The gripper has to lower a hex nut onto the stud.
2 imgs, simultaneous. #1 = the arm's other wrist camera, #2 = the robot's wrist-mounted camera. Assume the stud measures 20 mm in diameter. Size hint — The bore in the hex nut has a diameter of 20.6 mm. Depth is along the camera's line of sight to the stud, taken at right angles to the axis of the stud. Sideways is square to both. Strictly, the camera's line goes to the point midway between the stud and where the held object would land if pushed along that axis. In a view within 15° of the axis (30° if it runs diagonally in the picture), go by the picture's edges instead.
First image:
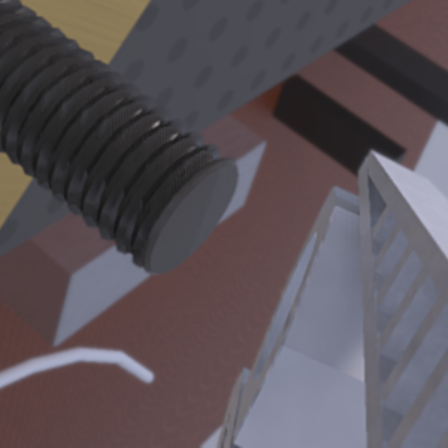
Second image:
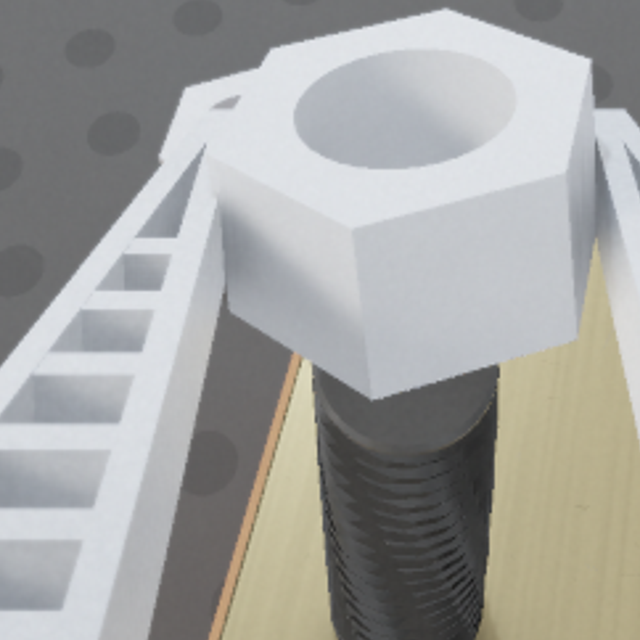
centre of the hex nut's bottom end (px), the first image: [285, 304]
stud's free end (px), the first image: [196, 219]
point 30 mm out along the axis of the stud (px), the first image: [367, 354]
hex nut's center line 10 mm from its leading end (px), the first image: [354, 334]
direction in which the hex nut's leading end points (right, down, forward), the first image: [-0.91, -0.40, 0.01]
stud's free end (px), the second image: [405, 357]
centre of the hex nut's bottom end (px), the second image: [421, 262]
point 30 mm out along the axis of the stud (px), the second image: [404, 181]
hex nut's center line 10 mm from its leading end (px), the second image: [411, 170]
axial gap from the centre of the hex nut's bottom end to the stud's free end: 17 mm
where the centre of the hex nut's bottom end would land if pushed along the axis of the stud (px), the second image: [421, 357]
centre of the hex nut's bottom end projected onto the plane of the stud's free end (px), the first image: [190, 229]
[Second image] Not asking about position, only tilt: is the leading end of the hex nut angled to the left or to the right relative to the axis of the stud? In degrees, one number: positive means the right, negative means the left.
5
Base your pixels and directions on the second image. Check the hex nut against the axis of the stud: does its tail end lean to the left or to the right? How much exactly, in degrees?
5° left
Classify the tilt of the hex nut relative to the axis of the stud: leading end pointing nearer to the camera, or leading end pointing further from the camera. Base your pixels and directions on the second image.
nearer
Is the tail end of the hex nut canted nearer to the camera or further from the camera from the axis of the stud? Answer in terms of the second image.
further
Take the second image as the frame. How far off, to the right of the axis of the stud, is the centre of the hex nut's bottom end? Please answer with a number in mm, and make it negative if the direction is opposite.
2
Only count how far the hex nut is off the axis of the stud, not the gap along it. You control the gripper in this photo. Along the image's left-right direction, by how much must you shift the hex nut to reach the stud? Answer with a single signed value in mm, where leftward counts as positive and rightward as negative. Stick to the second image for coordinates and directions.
+2 mm
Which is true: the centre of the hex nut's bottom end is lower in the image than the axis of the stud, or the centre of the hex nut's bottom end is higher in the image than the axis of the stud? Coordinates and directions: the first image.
lower
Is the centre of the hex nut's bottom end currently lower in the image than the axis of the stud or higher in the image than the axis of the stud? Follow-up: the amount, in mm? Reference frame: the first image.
1 mm lower
